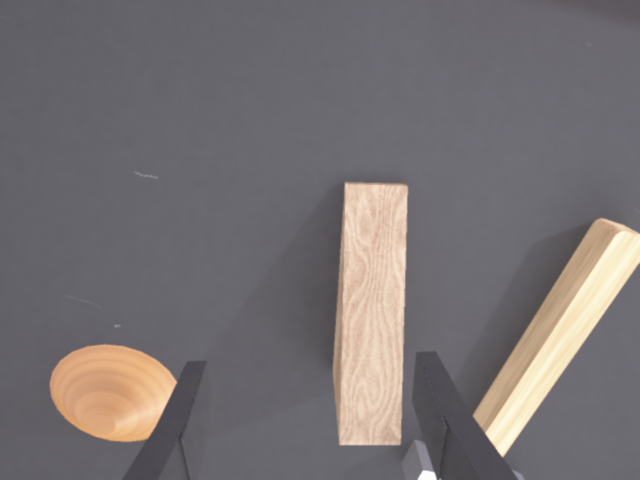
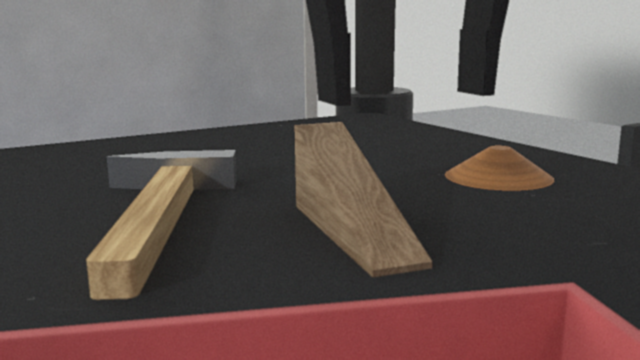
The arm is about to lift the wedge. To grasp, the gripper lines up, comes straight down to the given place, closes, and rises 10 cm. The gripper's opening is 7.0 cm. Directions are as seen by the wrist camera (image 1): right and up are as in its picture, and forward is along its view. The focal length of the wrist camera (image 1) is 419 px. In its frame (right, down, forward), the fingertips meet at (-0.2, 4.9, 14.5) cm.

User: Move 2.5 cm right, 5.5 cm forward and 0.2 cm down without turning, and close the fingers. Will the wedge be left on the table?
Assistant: No

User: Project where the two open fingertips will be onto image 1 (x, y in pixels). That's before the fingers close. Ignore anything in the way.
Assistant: (293, 349) and (439, 344)

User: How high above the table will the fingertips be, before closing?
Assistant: 1.6 cm
